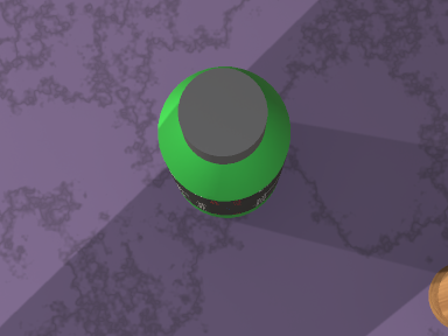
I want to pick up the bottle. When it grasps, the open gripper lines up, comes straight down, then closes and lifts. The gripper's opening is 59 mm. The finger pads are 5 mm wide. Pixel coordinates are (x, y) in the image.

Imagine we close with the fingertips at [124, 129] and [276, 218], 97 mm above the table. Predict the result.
A finger catches its edge, and pushes it aside.
